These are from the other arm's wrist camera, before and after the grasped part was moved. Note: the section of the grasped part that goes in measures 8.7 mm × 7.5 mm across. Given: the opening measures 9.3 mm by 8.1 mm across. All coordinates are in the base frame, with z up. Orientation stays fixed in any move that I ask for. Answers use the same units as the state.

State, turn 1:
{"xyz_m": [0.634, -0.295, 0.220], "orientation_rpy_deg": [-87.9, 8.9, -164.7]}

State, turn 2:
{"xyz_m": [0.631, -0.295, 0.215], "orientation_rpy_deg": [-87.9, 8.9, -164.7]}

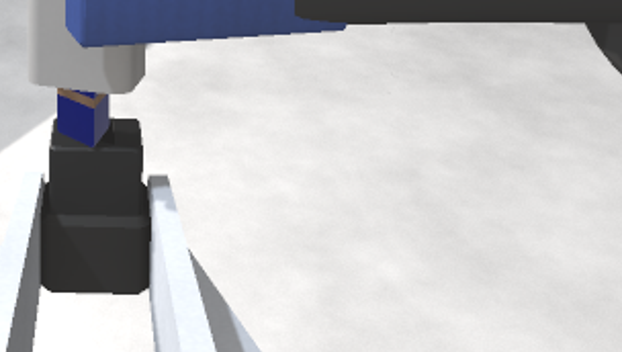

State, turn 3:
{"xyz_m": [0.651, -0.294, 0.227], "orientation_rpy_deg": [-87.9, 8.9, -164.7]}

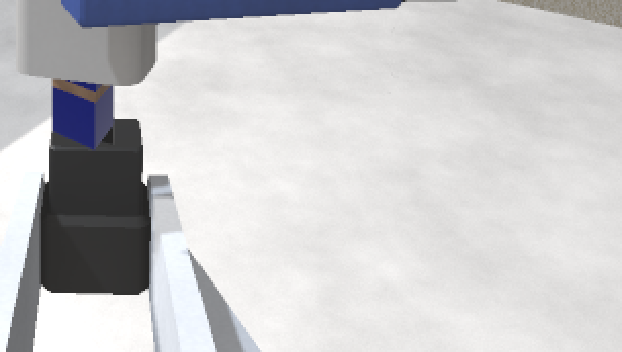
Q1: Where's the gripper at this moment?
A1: [0.651, -0.294, 0.227]

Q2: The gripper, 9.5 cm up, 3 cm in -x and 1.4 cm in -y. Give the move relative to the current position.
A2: [-0.030, -0.014, 0.095]

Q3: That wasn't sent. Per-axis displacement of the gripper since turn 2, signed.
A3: [0.020, 0.001, 0.012]
